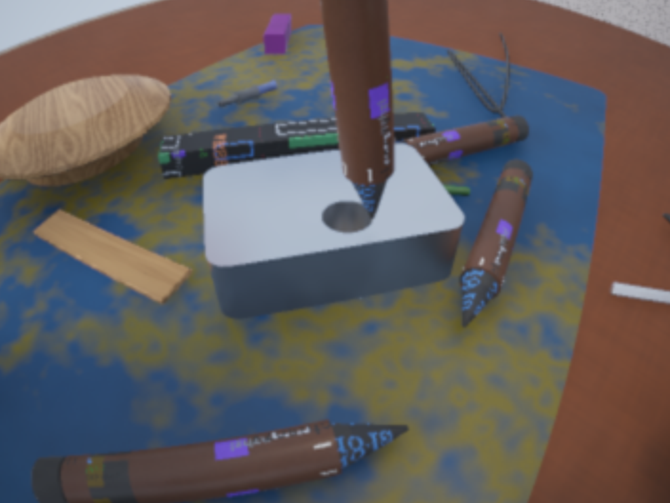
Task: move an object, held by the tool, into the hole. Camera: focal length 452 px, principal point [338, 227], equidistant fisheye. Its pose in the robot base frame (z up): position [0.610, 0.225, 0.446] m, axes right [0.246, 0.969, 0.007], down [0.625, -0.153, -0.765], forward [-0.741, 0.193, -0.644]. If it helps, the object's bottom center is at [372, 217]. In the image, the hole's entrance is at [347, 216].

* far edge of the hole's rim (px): [348, 200]
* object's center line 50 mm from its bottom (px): [361, 81]
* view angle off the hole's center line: 51°
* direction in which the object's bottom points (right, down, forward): [0.11, 0.69, 0.72]
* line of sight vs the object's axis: 45°
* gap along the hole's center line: 5.3 mm
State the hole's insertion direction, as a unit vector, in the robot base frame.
[0.00, 0.00, -1.00]
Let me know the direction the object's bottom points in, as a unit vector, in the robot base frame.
[-0.08, 0.14, -0.99]
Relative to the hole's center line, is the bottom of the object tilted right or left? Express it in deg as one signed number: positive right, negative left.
6
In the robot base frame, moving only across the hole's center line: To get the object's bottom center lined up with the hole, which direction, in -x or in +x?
-x
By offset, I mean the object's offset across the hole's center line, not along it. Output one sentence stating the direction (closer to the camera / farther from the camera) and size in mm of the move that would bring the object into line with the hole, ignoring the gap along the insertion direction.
Move it 6.7 mm farther from the camera.
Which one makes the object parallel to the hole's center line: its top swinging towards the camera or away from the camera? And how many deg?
away, 7°
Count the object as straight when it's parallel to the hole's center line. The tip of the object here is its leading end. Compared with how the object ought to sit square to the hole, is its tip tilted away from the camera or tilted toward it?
Away from the camera
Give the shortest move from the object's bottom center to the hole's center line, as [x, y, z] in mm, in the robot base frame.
[-9.0, -6.0, 0.0]
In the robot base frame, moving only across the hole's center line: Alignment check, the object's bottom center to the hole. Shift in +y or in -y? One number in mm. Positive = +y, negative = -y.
-6.0
